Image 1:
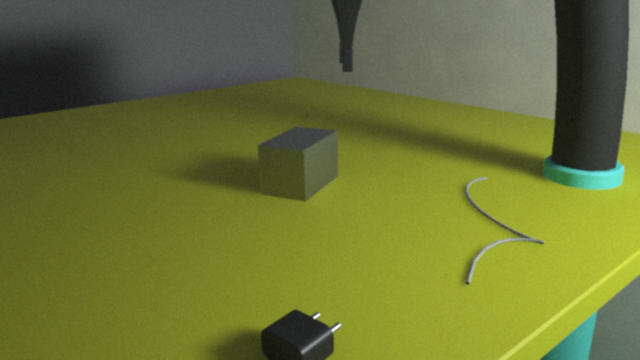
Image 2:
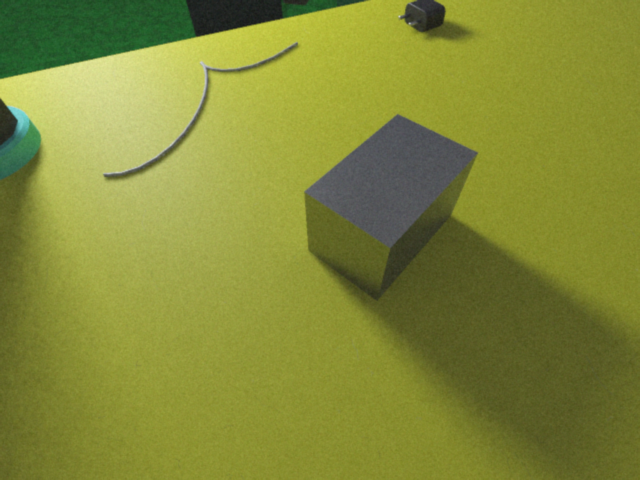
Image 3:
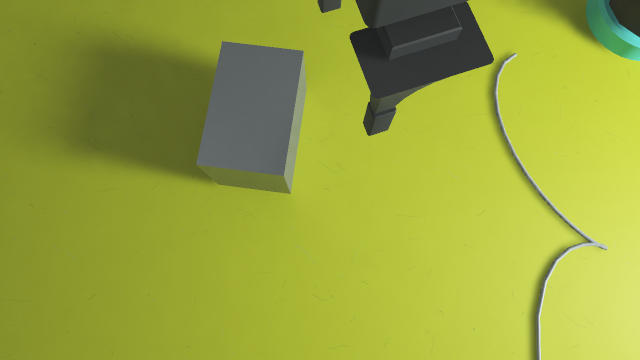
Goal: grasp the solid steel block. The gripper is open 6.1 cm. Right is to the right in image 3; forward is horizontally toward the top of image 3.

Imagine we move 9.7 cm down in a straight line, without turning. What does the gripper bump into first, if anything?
Nothing
